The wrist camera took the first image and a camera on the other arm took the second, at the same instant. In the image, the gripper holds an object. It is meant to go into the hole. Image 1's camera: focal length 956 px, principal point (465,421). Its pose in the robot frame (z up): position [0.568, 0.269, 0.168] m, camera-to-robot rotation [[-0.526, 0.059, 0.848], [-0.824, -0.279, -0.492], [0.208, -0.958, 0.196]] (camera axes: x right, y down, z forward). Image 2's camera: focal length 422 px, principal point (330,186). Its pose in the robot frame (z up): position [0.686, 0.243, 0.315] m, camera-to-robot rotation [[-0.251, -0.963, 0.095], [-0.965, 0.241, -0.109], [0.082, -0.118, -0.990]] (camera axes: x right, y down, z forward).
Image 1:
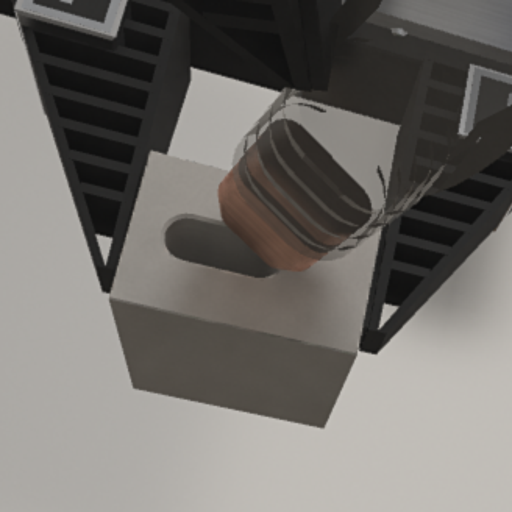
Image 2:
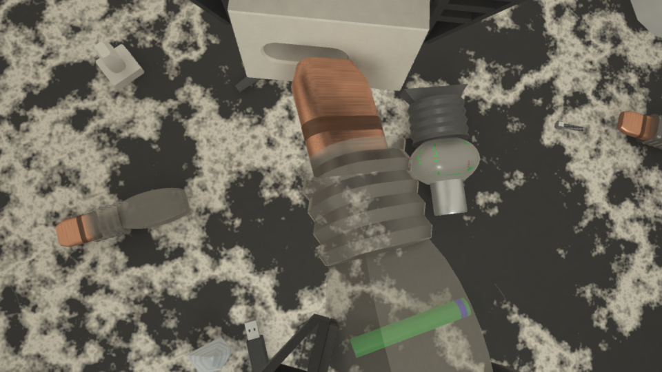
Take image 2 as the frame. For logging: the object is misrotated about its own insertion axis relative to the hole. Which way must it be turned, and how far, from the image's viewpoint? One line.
counterclockwise 26 degrees
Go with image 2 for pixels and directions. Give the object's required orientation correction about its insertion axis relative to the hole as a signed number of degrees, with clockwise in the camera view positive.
-26°
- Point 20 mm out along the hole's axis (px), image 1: (225,190)
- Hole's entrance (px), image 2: (305,55)
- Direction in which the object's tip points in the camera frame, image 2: [-0.25, -0.94, 0.22]
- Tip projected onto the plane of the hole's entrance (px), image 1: (255,242)
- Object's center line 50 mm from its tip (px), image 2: (385,279)
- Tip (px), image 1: (256,234)
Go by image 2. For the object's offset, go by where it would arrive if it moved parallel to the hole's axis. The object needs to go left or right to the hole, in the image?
Left
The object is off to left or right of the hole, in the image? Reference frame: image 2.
Right
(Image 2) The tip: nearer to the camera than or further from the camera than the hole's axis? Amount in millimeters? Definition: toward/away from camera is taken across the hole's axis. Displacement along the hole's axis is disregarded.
Nearer, 2.4 mm
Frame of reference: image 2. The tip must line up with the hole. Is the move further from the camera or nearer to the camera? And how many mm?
Further, 2.4 mm
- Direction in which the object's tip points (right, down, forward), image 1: [-0.54, 0.18, 0.82]
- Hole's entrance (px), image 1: (224,246)
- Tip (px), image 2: (325,65)
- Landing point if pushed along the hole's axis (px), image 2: (326,52)
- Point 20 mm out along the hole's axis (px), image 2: (297,135)
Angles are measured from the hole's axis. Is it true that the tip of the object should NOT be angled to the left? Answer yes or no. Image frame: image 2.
yes
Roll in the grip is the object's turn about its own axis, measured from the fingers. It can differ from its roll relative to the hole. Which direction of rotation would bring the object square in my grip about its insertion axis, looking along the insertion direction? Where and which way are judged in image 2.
Counterclockwise
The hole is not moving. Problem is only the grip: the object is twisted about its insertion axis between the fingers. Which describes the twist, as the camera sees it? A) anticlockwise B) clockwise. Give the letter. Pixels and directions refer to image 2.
B
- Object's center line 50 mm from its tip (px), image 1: (399,98)
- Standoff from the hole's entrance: 3.2 mm
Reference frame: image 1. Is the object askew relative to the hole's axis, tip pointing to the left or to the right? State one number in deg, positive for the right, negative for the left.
-18
